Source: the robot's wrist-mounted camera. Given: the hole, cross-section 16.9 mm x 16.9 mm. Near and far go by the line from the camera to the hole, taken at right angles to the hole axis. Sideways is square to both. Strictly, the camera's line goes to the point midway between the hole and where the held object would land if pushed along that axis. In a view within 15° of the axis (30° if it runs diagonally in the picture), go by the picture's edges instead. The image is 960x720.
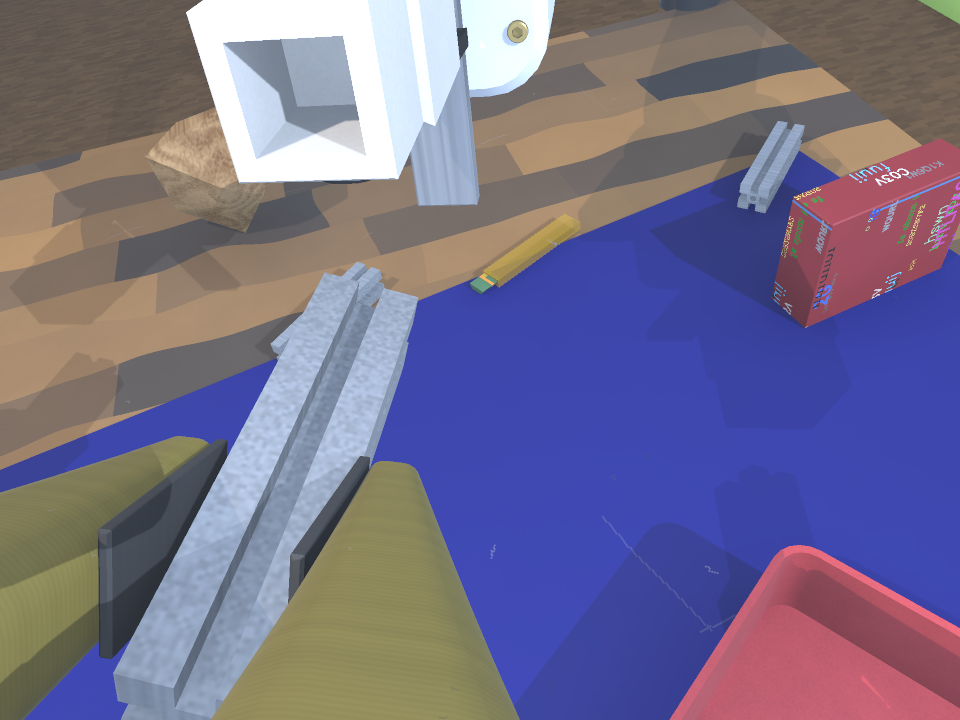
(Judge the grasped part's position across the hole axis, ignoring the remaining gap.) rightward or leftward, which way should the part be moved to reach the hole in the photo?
leftward
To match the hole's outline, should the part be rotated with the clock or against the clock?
against
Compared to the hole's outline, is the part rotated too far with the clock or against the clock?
with
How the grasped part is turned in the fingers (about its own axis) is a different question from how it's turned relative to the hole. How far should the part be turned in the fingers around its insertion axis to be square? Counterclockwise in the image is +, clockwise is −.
10°
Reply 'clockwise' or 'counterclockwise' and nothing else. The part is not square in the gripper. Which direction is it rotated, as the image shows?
clockwise
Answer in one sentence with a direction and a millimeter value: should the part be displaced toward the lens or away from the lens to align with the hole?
It should be displaced 25.5 mm toward the lens.
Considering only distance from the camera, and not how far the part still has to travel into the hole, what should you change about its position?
Move it closer to the camera
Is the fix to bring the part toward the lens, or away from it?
Toward the lens, 25.5 mm.
